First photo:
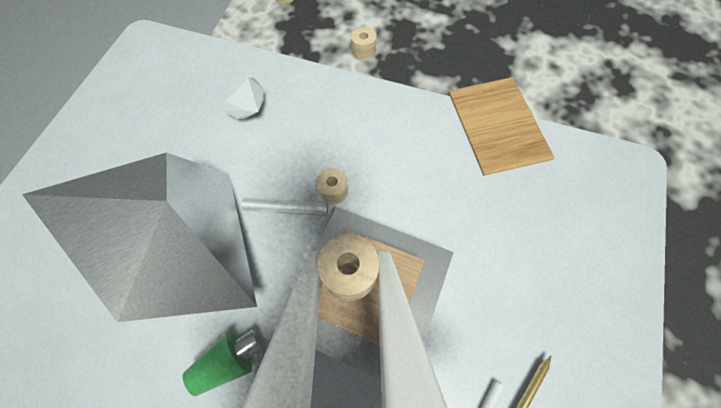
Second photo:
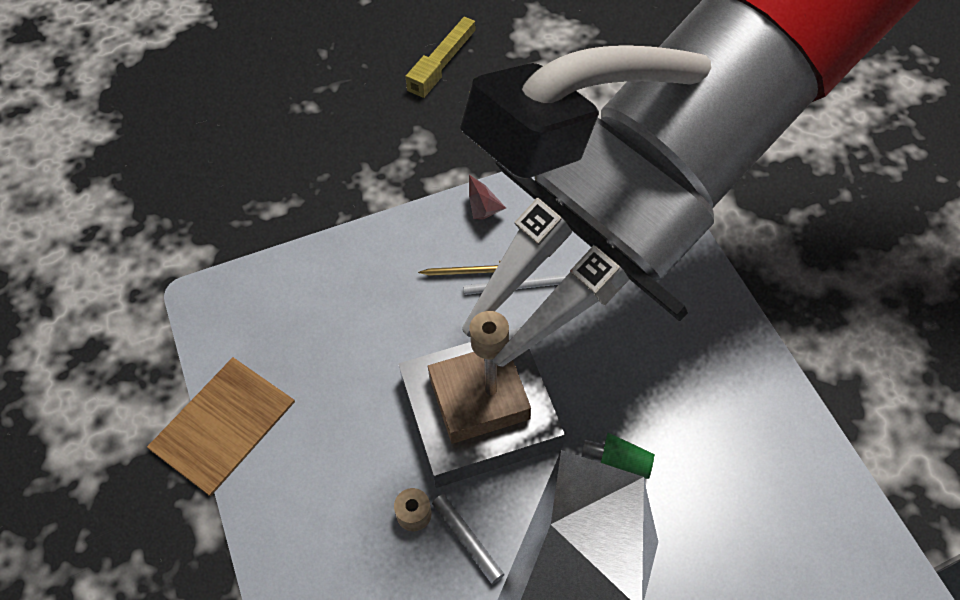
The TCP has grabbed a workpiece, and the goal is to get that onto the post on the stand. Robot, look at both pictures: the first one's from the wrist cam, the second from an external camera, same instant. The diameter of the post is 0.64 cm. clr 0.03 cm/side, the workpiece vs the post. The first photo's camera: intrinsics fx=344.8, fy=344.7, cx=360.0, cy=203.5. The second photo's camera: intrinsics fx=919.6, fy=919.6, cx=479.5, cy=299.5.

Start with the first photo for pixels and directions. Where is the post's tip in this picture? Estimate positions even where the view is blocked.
(350, 274)

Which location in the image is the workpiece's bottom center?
(349, 272)

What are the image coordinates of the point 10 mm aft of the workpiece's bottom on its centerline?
(348, 266)

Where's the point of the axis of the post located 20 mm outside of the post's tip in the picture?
(346, 262)

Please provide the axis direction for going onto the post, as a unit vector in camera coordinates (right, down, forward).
[0.03, 0.38, 0.93]

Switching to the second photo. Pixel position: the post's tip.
(490, 346)

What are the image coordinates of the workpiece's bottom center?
(490, 342)

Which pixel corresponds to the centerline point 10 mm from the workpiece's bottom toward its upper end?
(489, 332)

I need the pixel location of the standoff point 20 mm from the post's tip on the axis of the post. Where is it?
(489, 325)

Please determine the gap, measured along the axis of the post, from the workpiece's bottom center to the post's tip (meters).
0.0034 m

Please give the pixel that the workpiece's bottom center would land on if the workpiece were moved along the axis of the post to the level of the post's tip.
(490, 346)

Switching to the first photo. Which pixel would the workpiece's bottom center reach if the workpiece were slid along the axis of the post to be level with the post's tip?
(350, 274)

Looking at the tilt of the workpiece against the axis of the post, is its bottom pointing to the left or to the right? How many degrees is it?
left, 2 degrees
